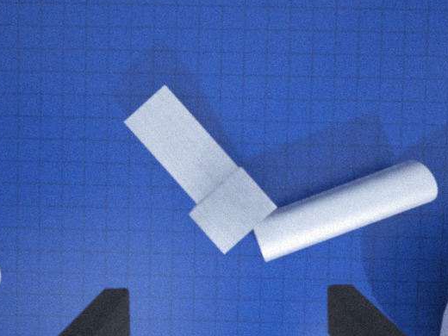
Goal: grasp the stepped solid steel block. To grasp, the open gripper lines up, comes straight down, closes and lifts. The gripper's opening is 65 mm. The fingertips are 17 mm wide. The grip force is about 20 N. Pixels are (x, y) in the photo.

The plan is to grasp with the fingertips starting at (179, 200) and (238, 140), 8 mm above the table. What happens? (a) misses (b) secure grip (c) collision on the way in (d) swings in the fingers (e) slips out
b
